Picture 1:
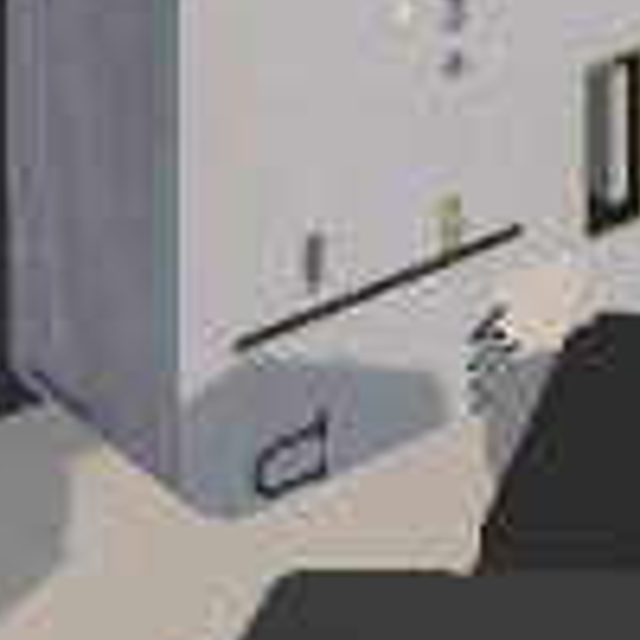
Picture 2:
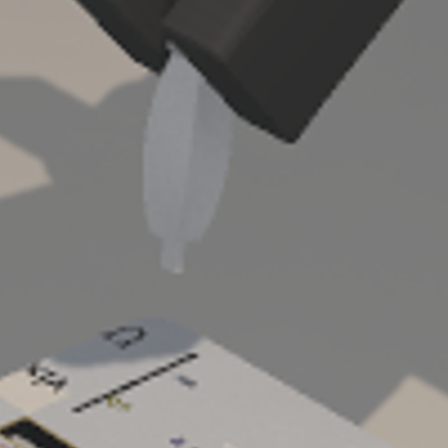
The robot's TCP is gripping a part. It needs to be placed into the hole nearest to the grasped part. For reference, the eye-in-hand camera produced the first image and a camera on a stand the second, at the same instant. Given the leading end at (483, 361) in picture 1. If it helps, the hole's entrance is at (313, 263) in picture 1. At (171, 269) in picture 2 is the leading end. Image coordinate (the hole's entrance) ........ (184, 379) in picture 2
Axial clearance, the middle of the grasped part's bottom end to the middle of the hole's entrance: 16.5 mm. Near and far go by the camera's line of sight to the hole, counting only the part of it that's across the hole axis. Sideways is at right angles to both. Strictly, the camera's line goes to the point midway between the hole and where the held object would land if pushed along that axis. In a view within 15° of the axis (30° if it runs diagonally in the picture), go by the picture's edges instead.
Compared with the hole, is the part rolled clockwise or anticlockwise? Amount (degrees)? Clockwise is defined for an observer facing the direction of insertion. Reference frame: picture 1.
Can't tell exactly from this view: probably between 18.0° clockwise and 18.0° anticlockwise. A closer look or another angle would help.
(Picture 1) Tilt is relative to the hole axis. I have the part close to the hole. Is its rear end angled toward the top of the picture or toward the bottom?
Bottom
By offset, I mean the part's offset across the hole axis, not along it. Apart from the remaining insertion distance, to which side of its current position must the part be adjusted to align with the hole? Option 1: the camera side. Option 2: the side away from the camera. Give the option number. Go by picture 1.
1
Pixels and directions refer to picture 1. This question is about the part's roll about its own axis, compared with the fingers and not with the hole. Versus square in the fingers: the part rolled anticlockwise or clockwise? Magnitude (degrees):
Unclear from this view: somewhere between 26.0° clockwise and 10.0° anticlockwise. I'd look again from closer, or from another side.
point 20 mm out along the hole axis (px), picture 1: (486, 368)
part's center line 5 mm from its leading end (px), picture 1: (518, 398)
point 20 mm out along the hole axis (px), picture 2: (193, 245)
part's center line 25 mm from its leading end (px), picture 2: (196, 81)
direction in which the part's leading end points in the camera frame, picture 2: [-0.16, 0.91, 0.39]
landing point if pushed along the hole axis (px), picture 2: (163, 379)
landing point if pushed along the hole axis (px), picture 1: (342, 276)
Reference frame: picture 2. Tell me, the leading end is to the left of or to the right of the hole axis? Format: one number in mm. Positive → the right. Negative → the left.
-3
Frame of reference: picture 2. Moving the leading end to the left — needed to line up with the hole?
no
